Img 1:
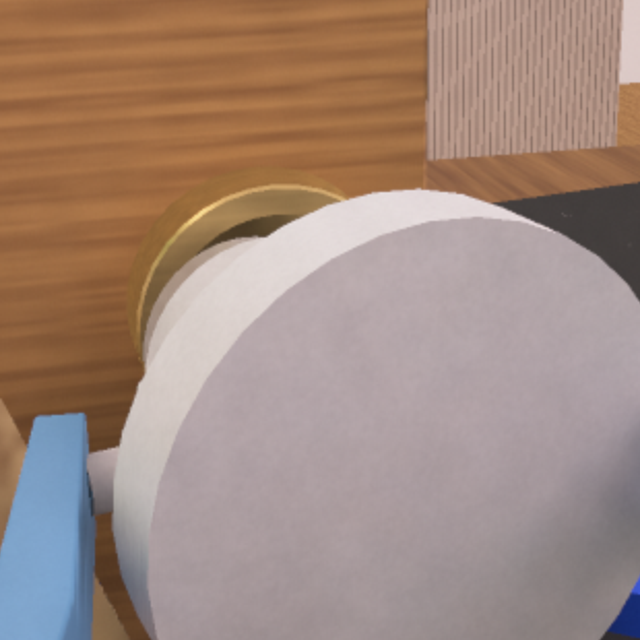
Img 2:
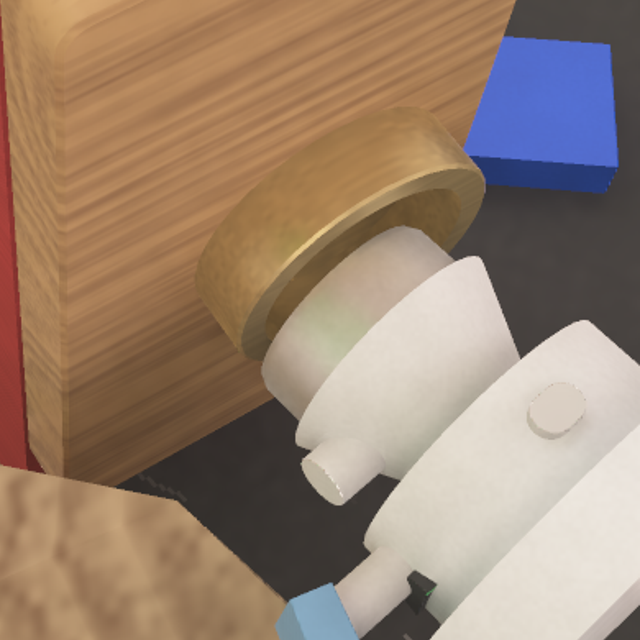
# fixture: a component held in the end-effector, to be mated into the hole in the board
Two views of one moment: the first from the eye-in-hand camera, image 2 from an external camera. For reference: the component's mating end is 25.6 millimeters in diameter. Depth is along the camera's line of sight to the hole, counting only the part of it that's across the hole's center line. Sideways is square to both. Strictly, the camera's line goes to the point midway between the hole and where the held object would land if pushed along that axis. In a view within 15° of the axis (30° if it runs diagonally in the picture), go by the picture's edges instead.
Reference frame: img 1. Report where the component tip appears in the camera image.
(239, 334)
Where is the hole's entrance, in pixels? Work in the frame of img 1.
(276, 321)
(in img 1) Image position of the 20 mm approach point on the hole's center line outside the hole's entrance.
(321, 386)
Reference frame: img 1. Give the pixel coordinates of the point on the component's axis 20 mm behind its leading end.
(310, 398)
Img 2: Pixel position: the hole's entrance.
(363, 269)
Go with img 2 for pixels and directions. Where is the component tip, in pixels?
(337, 304)
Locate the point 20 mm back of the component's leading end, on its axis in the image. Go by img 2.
(464, 424)
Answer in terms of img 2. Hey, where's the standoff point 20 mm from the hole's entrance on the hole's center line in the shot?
(467, 402)
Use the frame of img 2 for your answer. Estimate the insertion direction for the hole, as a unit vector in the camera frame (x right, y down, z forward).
[-0.50, -0.75, 0.43]
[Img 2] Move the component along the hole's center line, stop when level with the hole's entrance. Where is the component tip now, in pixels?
(326, 290)
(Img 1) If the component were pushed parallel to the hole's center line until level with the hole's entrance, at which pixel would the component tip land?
(235, 327)
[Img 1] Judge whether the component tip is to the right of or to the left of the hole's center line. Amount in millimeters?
5.2 mm left
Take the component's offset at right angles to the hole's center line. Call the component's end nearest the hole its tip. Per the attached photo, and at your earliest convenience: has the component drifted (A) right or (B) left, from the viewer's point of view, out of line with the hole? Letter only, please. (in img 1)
B
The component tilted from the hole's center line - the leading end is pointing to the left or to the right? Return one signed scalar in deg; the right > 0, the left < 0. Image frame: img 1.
-9.9
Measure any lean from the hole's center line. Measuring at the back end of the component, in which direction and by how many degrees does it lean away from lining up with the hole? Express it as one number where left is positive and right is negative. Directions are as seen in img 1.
-9.9°
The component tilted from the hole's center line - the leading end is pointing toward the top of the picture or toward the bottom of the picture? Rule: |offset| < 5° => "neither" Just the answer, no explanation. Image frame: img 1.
neither
